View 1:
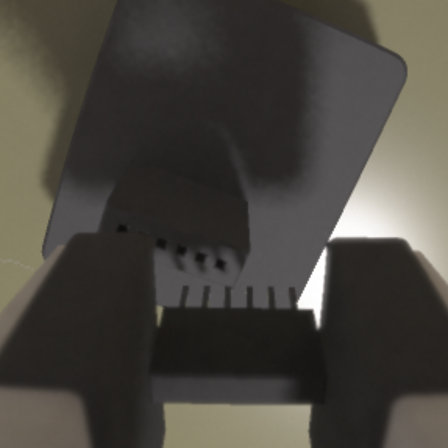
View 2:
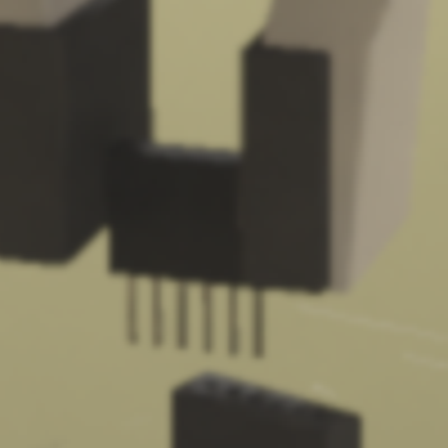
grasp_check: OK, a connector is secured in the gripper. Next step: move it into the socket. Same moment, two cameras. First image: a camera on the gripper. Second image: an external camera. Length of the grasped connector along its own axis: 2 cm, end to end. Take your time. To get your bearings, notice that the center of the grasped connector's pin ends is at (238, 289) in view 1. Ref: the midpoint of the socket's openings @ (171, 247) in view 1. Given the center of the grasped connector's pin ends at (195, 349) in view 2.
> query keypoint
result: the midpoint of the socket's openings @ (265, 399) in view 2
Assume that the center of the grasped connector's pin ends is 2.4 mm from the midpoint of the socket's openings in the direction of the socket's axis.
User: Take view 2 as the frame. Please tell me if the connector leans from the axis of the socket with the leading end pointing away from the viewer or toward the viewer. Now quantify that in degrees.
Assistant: Away, 1 degree
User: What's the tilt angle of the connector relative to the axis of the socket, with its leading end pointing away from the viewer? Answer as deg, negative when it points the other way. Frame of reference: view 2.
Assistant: 1
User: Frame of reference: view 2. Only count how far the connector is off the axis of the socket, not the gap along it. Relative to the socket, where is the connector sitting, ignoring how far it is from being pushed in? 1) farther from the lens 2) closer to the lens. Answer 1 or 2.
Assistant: 1
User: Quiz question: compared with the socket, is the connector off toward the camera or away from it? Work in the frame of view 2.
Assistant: Away from it
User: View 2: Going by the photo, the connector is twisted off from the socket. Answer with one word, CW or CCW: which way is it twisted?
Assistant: CCW
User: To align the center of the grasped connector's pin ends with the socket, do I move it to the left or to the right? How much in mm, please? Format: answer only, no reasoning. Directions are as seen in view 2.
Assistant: Right, 6.5 mm
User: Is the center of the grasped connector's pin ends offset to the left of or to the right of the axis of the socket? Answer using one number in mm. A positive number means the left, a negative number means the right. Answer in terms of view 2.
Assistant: 6.5
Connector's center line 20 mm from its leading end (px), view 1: (237, 391)
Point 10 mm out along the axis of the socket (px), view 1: (162, 286)
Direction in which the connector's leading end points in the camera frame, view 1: [-0.02, -0.44, 0.90]
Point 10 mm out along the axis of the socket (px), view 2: (263, 298)
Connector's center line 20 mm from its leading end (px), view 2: (193, 151)
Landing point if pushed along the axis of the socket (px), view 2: (196, 373)
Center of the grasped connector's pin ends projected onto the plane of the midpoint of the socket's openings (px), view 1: (238, 279)
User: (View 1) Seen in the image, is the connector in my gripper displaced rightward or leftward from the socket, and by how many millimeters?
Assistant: Rightward, 8.6 mm
